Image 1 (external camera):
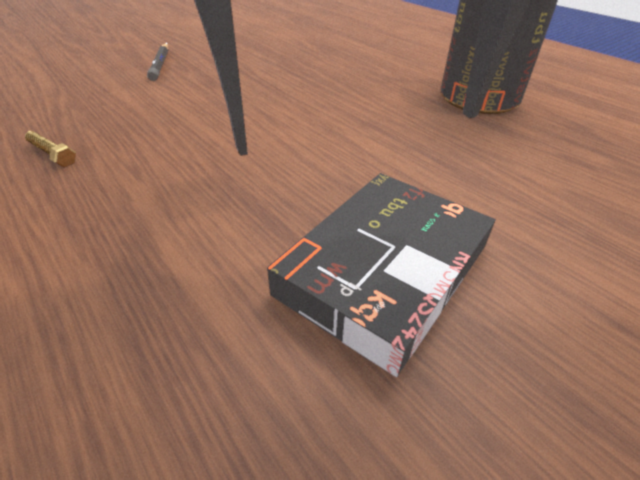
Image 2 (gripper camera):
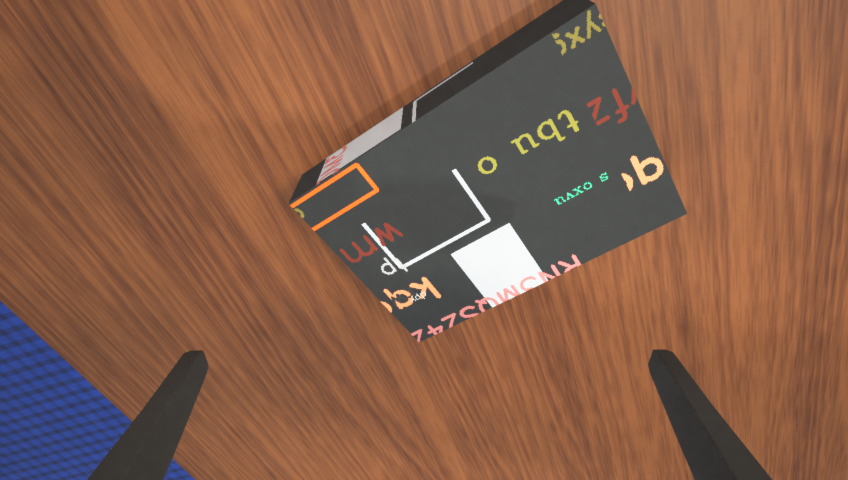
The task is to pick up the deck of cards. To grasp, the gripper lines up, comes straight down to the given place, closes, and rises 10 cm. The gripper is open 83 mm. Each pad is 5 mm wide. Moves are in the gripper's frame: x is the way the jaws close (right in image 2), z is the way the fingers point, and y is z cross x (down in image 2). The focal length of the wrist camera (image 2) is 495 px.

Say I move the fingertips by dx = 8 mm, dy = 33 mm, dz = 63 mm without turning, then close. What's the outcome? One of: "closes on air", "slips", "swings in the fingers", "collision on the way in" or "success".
slips
